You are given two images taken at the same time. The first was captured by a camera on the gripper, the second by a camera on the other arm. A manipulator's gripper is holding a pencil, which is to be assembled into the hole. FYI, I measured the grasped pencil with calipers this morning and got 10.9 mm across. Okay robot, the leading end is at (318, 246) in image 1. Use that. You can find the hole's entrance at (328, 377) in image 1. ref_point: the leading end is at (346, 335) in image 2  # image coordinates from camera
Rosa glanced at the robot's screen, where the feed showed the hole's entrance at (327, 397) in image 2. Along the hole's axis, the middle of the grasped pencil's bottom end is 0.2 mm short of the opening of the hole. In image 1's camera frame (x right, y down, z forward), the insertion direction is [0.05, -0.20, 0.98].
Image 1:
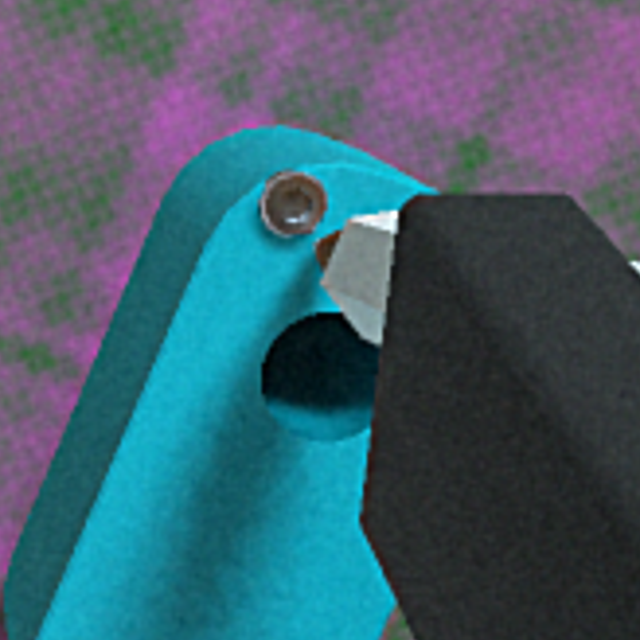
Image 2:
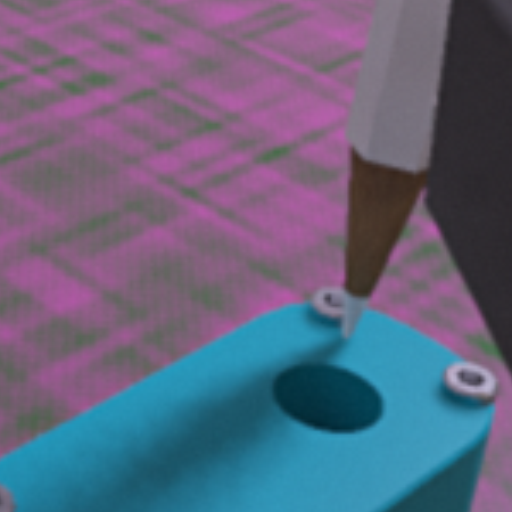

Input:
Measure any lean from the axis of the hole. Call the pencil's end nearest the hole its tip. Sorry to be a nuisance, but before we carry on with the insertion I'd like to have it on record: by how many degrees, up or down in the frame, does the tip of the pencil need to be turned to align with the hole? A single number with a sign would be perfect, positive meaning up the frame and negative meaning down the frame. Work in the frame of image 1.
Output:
+3.9°

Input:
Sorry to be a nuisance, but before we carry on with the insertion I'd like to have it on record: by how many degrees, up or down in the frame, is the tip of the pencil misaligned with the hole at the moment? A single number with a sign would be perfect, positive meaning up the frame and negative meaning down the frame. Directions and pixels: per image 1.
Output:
-3.9°

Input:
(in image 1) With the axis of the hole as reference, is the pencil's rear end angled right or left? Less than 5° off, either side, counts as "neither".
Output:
neither

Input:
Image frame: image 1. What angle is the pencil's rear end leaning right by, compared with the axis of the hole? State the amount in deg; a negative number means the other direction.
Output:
+2.2

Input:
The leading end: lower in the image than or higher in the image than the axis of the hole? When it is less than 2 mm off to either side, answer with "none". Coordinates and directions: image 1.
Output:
higher

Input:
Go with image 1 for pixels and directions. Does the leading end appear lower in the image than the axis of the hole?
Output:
no
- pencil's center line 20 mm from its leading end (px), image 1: (375, 267)
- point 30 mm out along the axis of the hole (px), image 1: (402, 459)
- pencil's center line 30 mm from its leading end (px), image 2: (406, 101)
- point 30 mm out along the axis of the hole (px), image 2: (373, 157)
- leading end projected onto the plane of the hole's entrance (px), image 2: (346, 336)
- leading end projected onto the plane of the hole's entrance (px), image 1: (318, 245)
